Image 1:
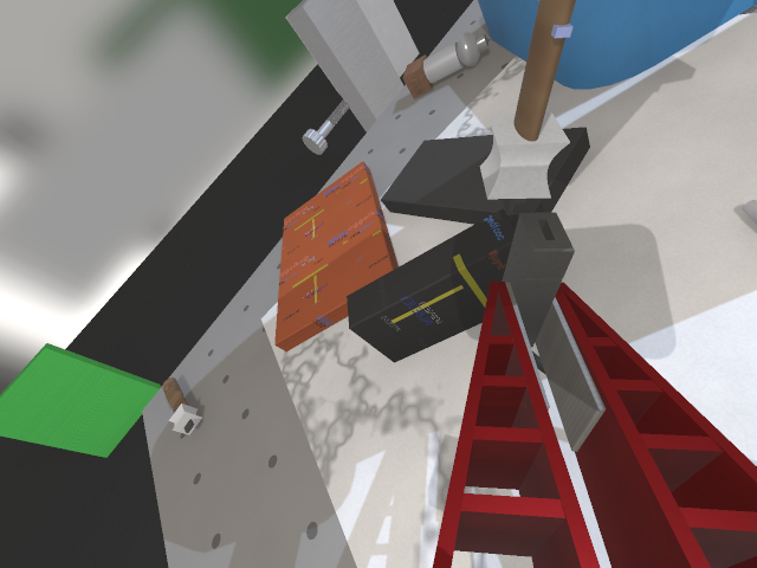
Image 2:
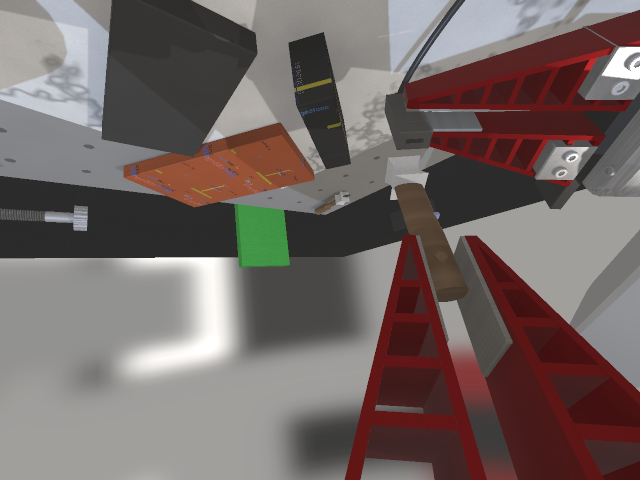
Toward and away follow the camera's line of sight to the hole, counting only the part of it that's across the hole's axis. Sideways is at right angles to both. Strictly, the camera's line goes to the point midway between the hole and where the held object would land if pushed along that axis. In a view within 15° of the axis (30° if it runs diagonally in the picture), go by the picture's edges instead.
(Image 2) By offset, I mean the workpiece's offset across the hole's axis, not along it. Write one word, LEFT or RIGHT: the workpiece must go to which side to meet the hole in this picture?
RIGHT
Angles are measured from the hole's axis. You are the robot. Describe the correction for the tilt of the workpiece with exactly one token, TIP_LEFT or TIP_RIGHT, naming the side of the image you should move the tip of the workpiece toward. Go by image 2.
TIP_RIGHT
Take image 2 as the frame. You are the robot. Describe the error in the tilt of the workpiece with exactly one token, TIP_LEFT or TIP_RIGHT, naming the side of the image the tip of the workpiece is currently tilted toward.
TIP_LEFT
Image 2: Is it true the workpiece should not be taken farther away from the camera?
Yes
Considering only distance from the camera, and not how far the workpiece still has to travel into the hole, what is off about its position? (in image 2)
It is too far from the camera
